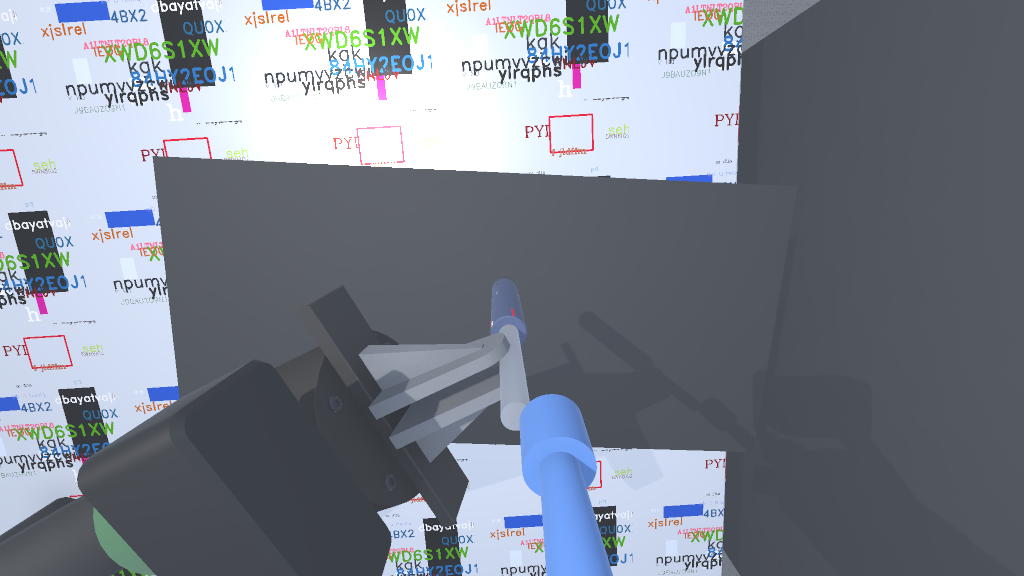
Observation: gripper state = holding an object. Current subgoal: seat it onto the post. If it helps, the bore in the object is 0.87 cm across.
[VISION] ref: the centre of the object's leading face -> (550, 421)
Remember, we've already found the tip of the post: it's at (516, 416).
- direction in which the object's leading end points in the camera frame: [-0.02, -0.27, 0.96]
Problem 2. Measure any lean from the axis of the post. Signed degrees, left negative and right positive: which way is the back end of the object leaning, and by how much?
-2°
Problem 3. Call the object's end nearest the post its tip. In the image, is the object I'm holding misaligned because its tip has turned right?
Yes
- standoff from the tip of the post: 3 mm
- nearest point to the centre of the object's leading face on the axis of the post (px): (516, 423)
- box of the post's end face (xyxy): [500, 402, 531, 430]
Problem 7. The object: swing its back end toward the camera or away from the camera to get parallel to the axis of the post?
toward
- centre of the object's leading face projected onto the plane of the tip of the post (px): (549, 414)
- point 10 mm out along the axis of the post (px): (518, 439)
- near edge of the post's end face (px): (513, 402)
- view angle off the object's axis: 34°
